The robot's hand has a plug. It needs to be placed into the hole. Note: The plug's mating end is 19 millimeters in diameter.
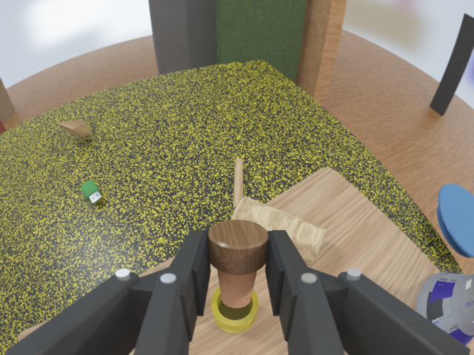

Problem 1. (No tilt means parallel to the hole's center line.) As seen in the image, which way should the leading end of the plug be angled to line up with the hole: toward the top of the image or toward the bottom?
top
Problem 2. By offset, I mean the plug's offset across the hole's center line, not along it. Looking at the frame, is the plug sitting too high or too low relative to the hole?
Too high
